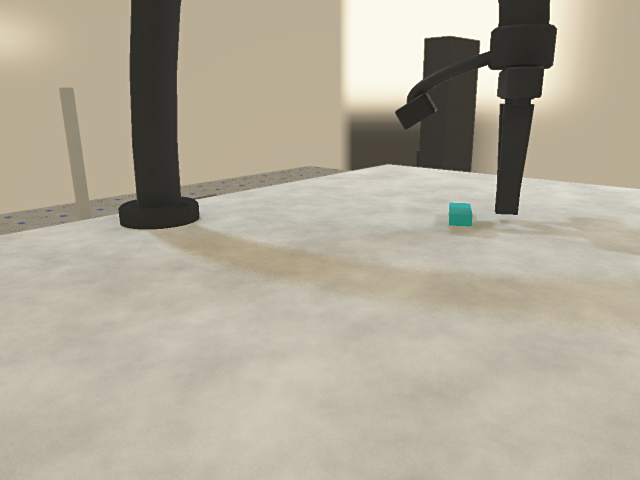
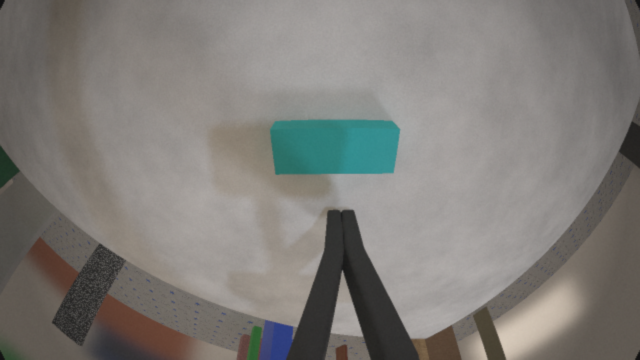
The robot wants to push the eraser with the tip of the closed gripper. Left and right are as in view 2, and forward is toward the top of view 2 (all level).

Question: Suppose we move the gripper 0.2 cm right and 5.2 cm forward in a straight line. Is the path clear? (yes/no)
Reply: no
